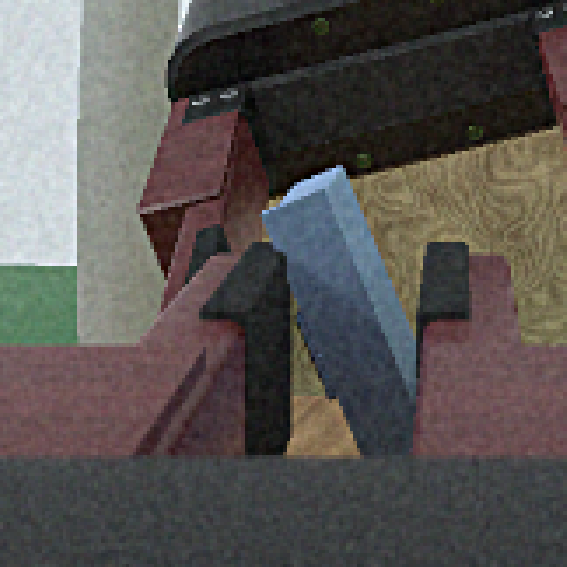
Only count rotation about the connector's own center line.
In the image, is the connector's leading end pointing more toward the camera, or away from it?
away

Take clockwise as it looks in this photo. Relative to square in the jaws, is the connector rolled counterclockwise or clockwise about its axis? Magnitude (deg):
counterclockwise, 23°
